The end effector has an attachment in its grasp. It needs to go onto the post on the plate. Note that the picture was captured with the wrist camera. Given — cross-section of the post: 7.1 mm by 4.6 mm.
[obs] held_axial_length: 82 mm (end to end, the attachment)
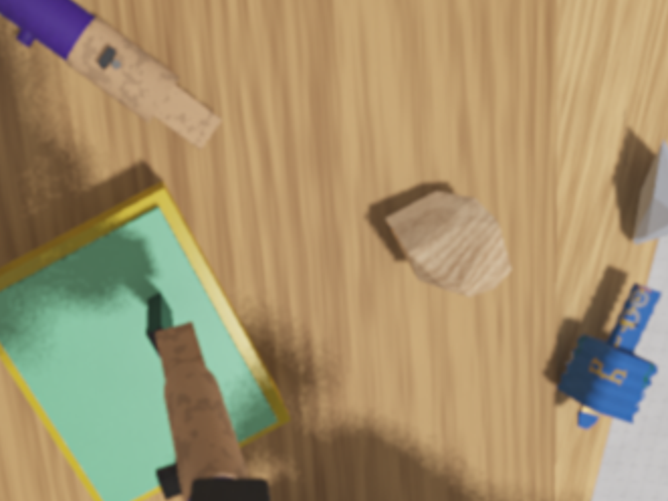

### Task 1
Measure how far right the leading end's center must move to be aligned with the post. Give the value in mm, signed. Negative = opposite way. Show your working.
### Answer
Leading end at [179, 345], post at [160, 342]
Gap along the axis ≈ 7.8 mm
Pushed straight on, it lands at [178, 333]
Its miss has a component of 18.6 px right
Scale that way ≈ 4.06 px/mm
Offset = 18.6 / 4.06 = 4.6 mm
So: -4.6
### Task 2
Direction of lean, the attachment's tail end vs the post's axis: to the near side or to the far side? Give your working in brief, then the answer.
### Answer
Leading end at [179, 345]
30 mm back along its center line: [202, 435]
If it were straight, that would be at [185, 403]
The difference has a component of 35.6 px to the far side
At about 4.88 px/mm, that's 35.6 / 4.88 = 7.3 mm
Its tail end leans asin(7.3 / 30) = 14° that way, so its leading end points to the near side
So: far side
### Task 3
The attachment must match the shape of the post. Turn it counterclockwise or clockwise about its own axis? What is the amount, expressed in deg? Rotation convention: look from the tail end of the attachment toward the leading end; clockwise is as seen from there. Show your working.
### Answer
Across its leading end, its midline runs from [161, 351] to [198, 339]
Matched to the post, that would run from [162, 354] to [196, 336]
So it's rolled about 12° clockwise
So: counterclockwise, 12 degrees
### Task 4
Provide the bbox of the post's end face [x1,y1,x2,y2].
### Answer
[145, 326, 175, 358]
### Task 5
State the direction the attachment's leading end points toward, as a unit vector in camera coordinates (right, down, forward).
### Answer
[-0.22, -0.41, 0.89]
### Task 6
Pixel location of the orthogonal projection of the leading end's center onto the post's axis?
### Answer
[160, 354]
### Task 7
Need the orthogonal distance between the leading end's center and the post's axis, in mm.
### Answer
4.9 mm
